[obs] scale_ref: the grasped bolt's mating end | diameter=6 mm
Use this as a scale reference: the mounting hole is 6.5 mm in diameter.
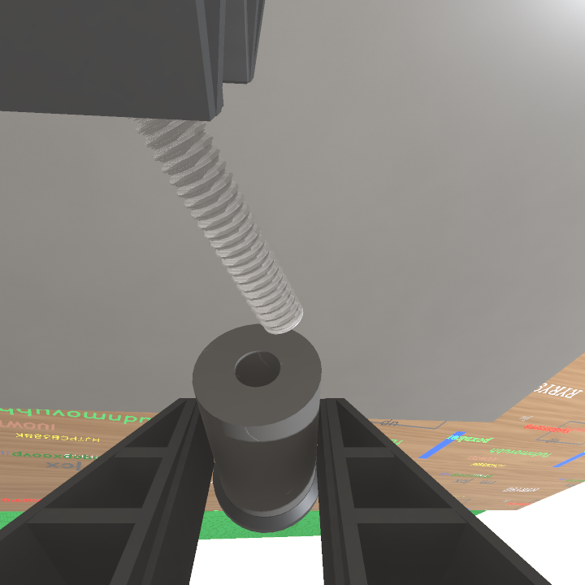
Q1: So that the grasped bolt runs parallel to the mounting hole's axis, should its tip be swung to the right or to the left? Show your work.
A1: Tip at [283, 318]
20 mm back along its center line: [206, 186]
If it were straight, that would be at [279, 170]
The difference has a component of 73.9 px to the left
At about 10.0 px/mm, that's 73.9 / 10.0 = 7.4 mm
Its rear end leans asin(7.4 / 20) = 22° that way, so its tip points to the right
Answer: Left
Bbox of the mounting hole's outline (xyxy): [234, 350, 280, 386]
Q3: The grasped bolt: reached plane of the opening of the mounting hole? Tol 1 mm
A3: No
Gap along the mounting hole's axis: 7.2 mm
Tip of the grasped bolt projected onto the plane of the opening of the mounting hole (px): [285, 354]
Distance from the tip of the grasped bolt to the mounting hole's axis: 4.6 mm
